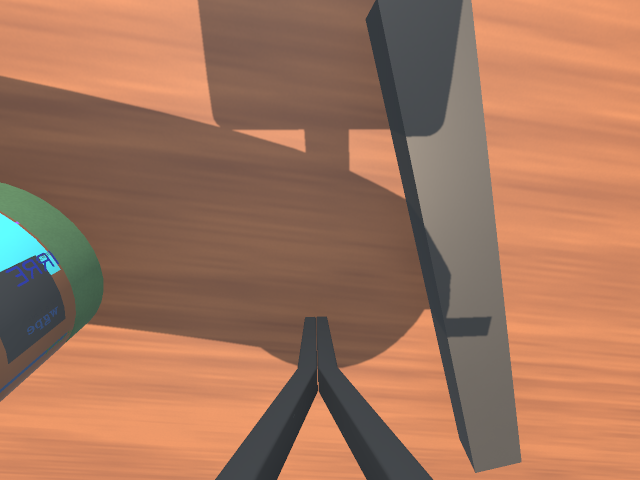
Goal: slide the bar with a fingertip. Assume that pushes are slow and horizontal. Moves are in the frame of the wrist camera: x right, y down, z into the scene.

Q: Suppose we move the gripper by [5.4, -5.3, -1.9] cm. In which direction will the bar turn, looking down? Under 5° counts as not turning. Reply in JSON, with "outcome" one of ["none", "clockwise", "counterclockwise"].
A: {"outcome": "clockwise"}

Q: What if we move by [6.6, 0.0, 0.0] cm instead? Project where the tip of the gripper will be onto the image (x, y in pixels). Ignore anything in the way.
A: [480, 328]

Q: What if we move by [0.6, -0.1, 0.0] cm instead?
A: [331, 324]
